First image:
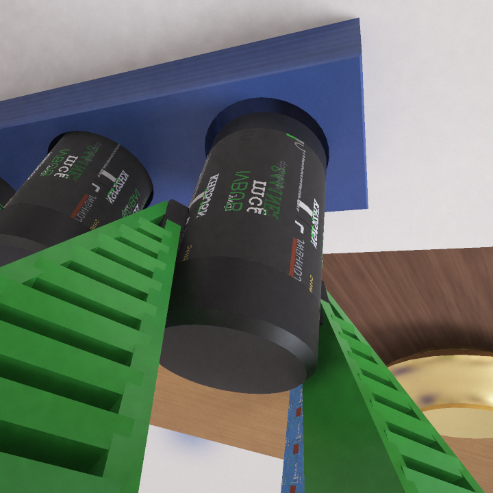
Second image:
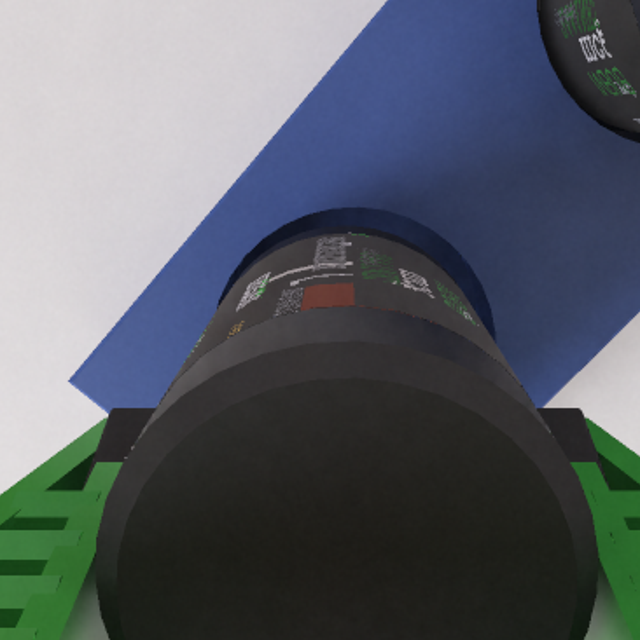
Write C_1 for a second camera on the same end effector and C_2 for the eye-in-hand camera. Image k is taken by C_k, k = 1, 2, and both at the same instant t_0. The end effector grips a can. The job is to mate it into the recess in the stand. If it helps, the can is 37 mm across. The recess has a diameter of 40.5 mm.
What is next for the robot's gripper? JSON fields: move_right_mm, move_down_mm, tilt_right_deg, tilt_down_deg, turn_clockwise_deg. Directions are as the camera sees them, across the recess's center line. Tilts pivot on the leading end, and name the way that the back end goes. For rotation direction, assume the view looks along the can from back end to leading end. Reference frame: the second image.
{"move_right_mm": 1.1, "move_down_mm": -0.2, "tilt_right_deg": 0, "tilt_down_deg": 0, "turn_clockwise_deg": 0}
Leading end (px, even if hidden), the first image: (268, 161)
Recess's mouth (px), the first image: (265, 156)
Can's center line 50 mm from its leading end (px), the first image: (240, 291)
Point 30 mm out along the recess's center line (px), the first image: (250, 223)
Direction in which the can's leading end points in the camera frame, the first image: [0.17, -0.76, 0.63]
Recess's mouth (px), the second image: (353, 351)
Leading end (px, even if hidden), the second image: (345, 356)
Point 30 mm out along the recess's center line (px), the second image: (355, 417)
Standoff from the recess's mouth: 2.0 mm
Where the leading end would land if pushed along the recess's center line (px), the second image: (345, 353)
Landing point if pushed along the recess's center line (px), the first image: (268, 158)
